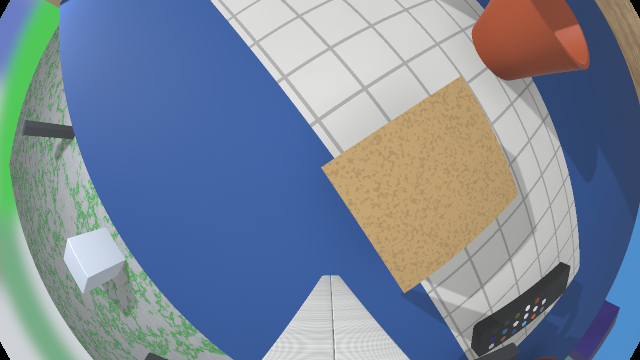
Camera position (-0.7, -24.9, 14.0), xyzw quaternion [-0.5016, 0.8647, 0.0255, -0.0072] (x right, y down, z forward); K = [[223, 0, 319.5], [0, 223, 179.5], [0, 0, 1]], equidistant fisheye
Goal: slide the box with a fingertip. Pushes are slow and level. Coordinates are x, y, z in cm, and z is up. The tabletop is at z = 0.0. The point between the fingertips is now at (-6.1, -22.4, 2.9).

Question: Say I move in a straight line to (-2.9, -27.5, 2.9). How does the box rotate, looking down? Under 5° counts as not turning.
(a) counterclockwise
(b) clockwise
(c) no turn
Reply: b

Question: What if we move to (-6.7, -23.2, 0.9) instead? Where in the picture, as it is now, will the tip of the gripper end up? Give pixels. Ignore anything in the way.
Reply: (345, 265)

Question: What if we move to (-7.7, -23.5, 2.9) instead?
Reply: (361, 289)

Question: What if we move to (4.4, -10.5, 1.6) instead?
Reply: (127, 207)

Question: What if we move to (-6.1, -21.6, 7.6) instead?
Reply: (315, 342)

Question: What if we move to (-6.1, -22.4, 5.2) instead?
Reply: (332, 300)
